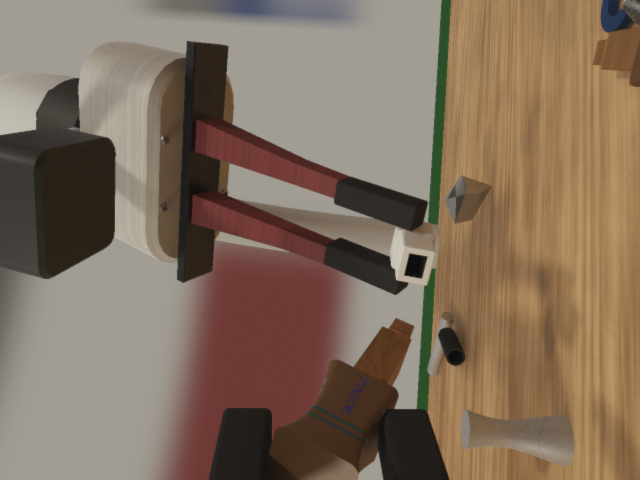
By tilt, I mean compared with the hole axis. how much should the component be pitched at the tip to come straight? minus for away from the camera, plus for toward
+7°
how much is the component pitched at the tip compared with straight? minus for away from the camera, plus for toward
-7°
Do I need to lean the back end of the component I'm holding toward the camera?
No.
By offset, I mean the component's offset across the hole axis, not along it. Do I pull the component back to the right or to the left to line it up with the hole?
right
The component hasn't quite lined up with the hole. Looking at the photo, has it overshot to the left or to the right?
It has overshot to the left.
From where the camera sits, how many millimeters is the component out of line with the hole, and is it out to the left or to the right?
7.5 mm, to the left
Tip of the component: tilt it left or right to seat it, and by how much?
Left by 17°
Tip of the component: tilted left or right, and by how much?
Right by 17°
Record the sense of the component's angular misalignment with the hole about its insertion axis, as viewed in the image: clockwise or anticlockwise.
clockwise
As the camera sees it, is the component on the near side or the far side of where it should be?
the far side
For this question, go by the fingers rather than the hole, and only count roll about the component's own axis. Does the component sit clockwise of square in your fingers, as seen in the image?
Yes
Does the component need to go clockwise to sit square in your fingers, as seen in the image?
No
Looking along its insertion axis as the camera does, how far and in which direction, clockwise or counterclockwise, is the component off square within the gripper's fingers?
It's 13° clockwise off square in the fingers.
